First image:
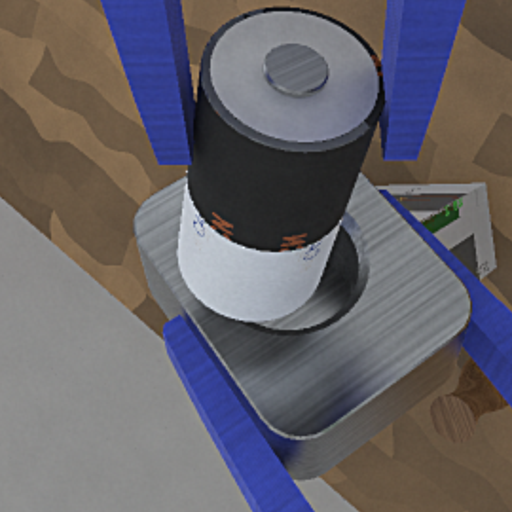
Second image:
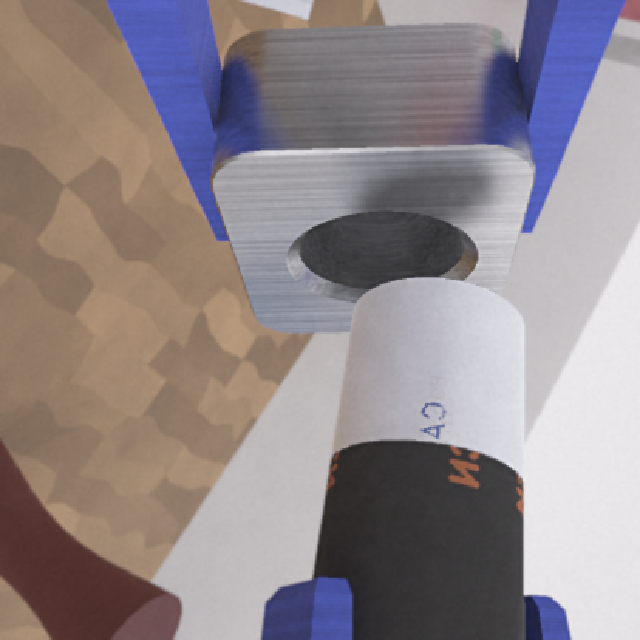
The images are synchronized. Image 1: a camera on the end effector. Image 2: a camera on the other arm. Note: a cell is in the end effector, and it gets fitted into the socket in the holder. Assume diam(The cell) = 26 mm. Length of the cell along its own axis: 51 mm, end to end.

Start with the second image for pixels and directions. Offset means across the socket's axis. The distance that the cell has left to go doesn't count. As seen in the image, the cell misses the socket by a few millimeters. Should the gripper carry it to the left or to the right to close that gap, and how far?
To the left, 8 mm

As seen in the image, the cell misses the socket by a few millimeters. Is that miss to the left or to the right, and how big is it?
To the right, 8 mm

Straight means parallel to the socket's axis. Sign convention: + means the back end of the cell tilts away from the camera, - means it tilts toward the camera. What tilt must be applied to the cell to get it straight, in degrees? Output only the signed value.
+5

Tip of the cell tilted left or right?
Right

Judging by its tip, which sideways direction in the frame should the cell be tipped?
Left
